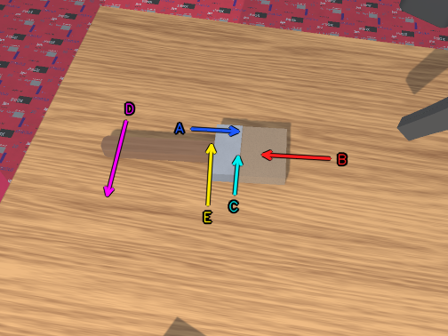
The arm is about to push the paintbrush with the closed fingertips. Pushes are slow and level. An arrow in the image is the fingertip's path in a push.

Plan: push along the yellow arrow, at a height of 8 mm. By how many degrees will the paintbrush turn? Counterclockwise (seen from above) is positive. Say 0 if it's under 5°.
-17
